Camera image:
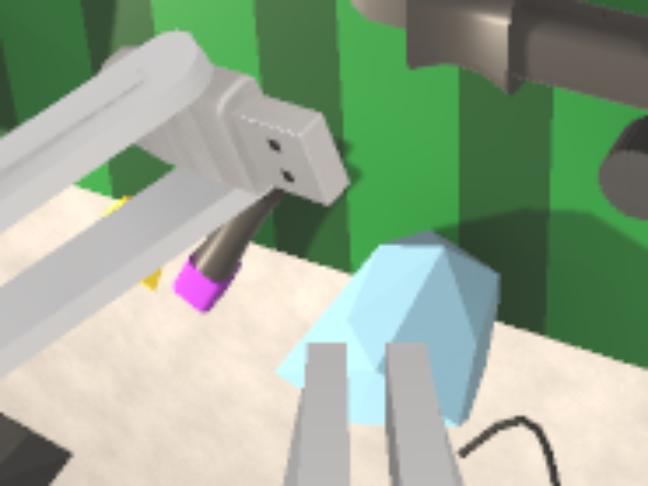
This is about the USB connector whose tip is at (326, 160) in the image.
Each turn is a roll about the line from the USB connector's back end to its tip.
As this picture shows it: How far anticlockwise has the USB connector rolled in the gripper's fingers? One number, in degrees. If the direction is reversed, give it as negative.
-13
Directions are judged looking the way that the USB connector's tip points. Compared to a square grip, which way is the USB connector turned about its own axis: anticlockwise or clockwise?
Anticlockwise
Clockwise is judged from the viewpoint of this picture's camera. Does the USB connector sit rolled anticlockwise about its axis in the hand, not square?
No
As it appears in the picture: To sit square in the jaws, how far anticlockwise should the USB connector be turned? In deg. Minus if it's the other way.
13
